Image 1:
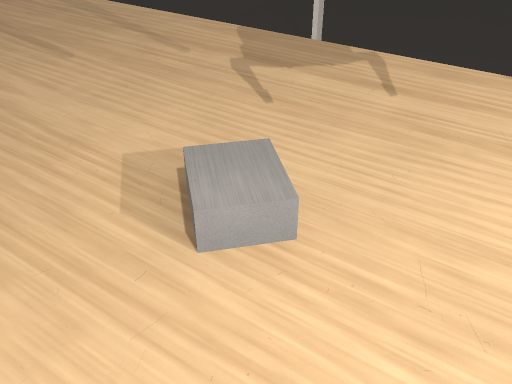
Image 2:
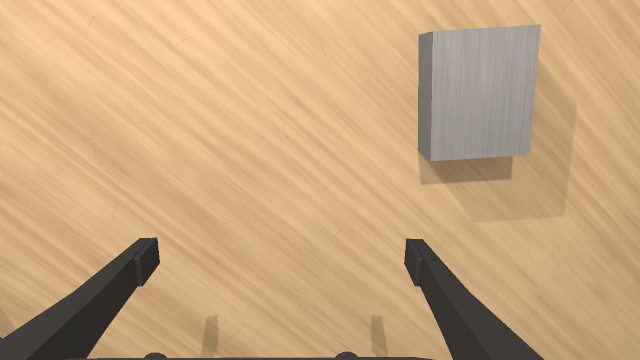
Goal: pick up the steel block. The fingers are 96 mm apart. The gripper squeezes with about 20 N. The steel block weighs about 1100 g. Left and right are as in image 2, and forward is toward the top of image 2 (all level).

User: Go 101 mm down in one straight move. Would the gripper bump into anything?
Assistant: No
